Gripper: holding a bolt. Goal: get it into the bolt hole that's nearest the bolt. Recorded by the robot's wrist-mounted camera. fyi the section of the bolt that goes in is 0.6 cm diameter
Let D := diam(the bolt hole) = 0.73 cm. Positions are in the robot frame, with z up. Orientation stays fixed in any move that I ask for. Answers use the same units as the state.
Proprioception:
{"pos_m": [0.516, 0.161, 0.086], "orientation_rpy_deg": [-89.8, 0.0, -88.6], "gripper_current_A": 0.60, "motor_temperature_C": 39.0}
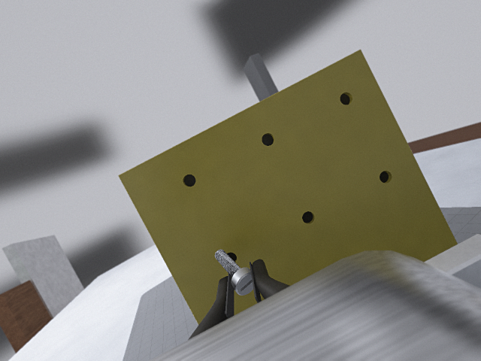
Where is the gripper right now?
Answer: [0.516, 0.161, 0.086]

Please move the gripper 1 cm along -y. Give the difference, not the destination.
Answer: [0.000, -0.010, 0.000]
